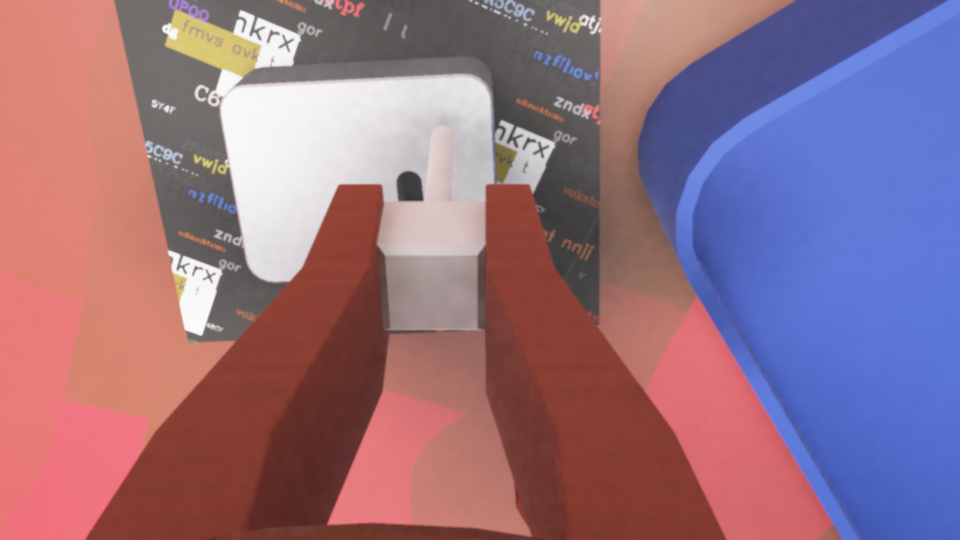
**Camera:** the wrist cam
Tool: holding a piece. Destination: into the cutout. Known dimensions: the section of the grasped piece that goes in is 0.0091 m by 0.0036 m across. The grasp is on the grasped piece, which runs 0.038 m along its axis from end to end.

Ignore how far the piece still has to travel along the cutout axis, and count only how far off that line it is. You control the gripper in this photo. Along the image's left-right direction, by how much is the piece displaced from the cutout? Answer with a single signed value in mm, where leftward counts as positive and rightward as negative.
-3.9 mm
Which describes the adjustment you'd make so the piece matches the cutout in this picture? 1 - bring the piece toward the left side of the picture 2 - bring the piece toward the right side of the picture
1
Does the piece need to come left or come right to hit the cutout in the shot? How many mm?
Left, 3.9 mm
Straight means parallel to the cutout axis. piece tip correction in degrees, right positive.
2
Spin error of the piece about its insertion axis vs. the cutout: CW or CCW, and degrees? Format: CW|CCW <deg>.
CW 3
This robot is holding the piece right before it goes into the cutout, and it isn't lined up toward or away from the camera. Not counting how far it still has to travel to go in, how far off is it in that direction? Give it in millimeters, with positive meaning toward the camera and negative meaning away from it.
+13.5 mm
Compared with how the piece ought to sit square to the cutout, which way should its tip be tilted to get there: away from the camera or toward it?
Away from the camera
